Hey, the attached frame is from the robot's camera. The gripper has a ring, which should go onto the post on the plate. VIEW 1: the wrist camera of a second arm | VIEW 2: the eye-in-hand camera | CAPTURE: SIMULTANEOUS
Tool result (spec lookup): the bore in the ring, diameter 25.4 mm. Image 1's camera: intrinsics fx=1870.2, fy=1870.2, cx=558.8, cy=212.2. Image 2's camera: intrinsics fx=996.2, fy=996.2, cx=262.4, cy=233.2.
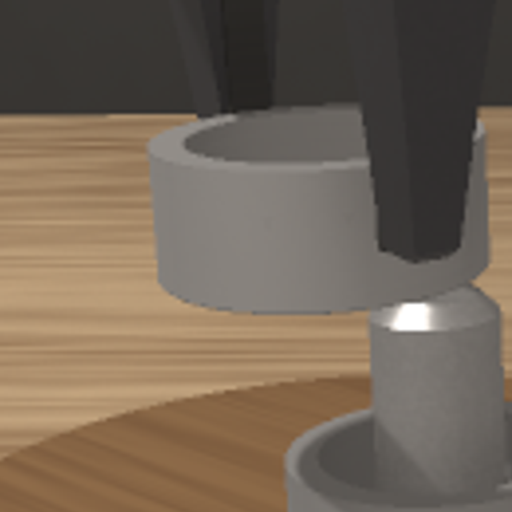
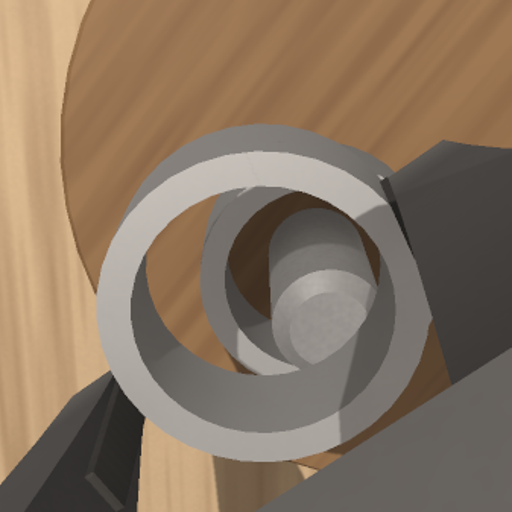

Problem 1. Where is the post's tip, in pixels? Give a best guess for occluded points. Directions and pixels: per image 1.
(433, 292)

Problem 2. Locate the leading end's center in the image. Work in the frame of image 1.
(325, 268)

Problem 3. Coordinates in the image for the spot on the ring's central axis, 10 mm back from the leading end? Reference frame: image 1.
(320, 167)

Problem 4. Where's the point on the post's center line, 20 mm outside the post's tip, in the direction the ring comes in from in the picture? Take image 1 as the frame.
(425, 97)

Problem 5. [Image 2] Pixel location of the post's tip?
(330, 330)

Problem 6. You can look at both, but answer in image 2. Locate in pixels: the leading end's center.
(263, 268)

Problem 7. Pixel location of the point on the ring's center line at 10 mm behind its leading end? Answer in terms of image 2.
(263, 302)

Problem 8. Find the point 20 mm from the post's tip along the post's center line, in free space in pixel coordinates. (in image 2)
(346, 411)

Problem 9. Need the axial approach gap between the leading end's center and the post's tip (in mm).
4.7 mm

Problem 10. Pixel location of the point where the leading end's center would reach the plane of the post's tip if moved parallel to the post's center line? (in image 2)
(262, 254)

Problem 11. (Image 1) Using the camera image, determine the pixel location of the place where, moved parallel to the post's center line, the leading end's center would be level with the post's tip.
(328, 315)

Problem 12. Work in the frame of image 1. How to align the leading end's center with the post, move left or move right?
right

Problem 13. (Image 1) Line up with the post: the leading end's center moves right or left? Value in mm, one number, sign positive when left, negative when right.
-10.5

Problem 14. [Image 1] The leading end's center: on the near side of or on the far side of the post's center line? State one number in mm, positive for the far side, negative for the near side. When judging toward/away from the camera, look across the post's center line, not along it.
-6.1

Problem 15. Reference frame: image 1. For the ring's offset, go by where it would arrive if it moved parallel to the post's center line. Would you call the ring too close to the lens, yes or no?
Yes

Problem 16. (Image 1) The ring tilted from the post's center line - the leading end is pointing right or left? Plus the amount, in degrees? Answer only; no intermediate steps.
0°

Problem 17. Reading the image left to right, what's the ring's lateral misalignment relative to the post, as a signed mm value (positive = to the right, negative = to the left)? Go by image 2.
-6.7 mm
